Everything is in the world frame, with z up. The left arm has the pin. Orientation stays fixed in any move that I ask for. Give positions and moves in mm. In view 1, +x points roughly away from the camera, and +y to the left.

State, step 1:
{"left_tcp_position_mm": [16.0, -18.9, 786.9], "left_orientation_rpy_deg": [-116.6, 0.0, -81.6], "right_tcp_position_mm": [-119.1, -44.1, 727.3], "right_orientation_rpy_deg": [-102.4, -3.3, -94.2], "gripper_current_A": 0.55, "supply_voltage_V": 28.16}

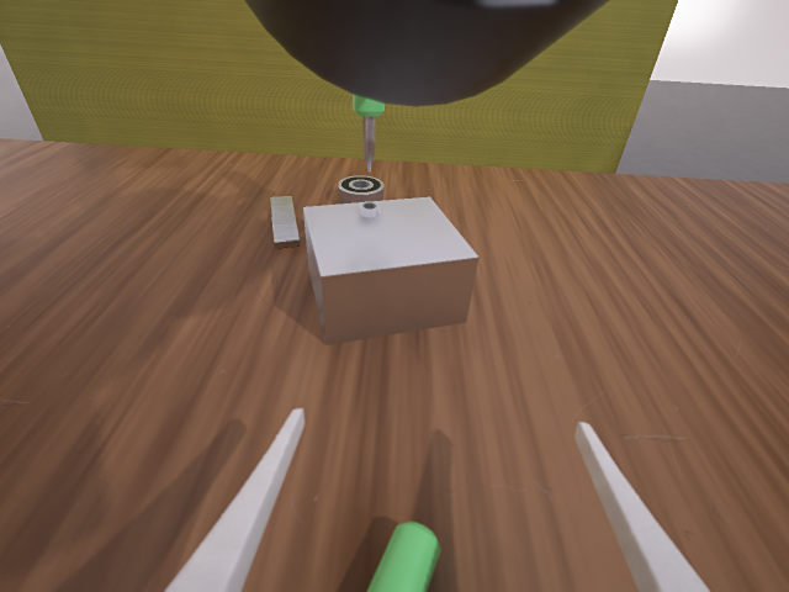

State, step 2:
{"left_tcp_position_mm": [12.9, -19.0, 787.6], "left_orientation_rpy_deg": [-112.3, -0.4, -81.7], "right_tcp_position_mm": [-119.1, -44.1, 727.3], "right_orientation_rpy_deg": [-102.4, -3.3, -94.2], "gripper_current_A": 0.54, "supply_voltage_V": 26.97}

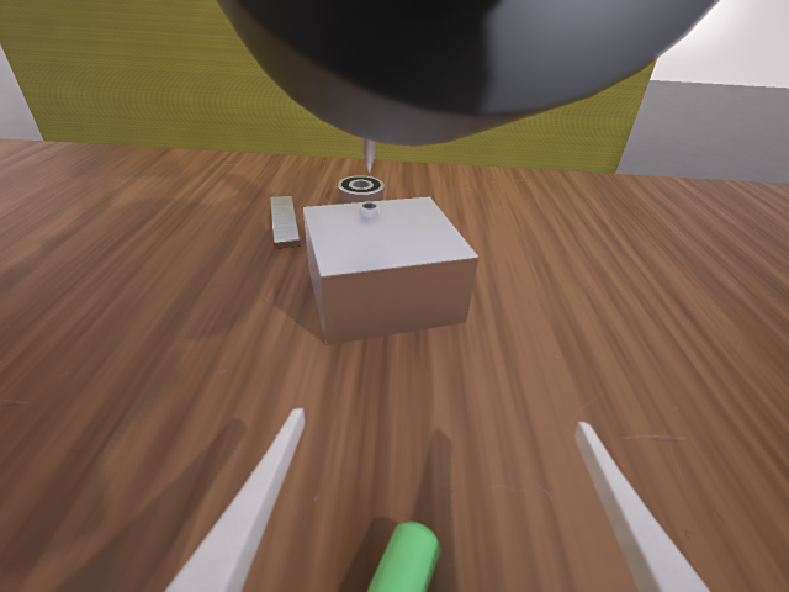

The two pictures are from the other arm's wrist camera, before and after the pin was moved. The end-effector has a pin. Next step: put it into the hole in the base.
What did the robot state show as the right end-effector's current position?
[-119.1, -44.1, 727.3]

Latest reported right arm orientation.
[-102.4, -3.3, -94.2]
